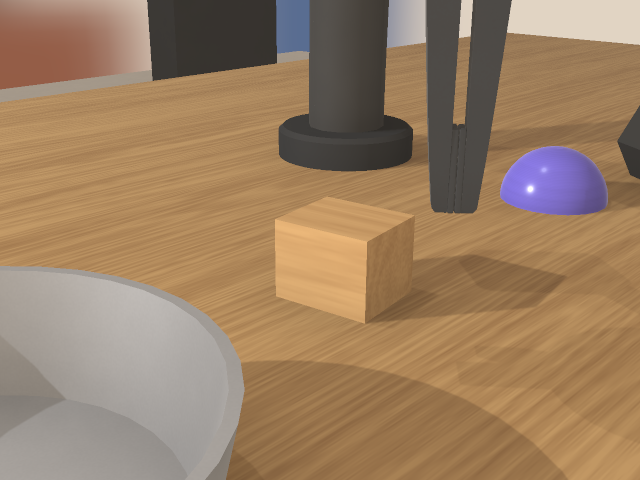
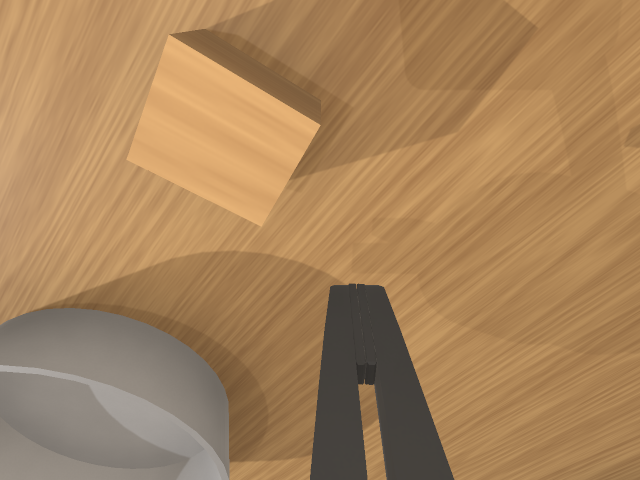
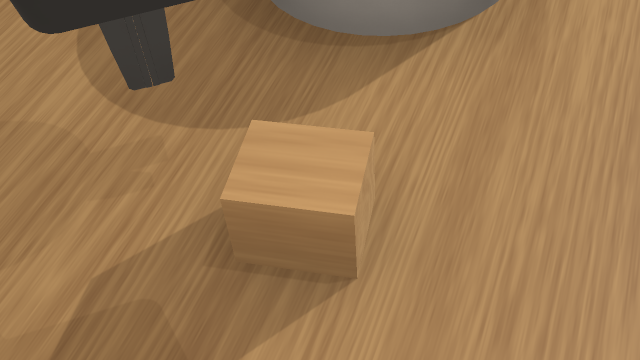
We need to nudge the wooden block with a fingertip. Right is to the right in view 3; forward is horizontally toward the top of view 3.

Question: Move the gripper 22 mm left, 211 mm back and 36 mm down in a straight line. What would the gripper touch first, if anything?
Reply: The dome
